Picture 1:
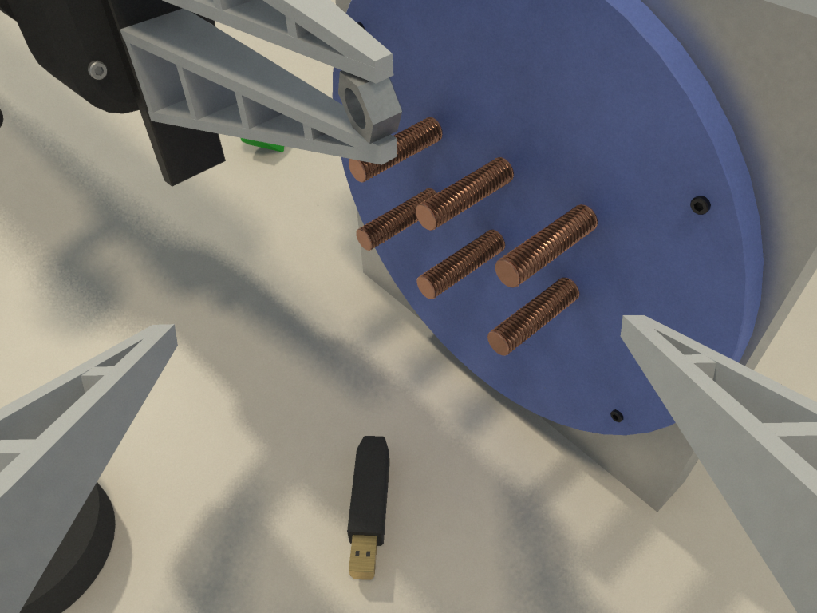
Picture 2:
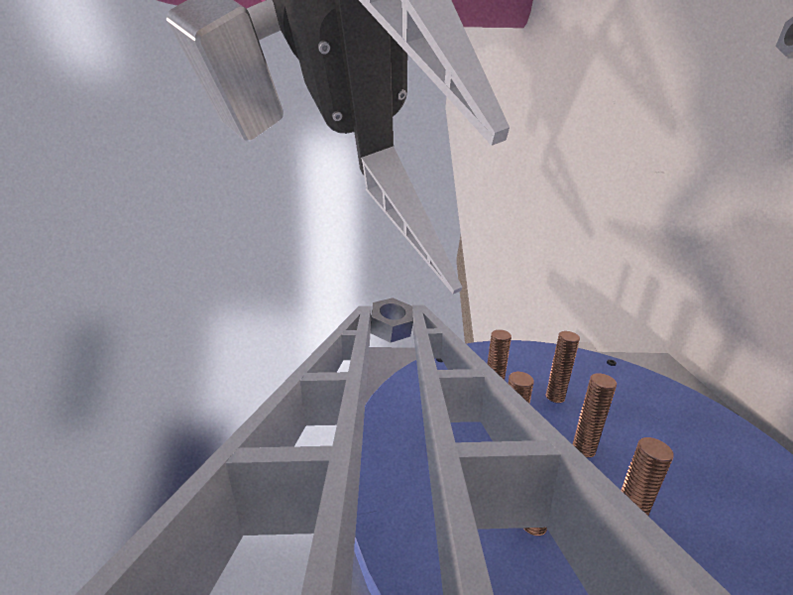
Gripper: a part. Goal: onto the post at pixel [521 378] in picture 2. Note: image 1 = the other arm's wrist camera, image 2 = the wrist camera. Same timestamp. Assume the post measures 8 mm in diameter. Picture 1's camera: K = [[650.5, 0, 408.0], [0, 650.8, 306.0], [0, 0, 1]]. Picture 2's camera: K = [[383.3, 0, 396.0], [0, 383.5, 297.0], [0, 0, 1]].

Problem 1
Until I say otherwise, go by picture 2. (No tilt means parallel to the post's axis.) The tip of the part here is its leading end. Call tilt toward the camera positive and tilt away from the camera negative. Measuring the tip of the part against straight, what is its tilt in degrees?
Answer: -10°
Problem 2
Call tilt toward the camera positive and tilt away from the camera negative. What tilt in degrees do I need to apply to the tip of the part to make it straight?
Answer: +10°
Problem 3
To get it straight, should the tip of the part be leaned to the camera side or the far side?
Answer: Lean it 10° to the camera side.
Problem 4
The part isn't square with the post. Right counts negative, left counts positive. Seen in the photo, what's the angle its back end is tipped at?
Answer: -8°
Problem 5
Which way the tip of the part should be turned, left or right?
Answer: It should be turned to the right.
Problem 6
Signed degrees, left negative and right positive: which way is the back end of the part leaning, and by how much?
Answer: +8°
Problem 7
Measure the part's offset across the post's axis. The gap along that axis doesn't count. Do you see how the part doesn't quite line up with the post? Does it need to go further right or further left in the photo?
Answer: It needs to go further right.
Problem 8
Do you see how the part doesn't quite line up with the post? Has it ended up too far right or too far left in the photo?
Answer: It's ended up too far left.
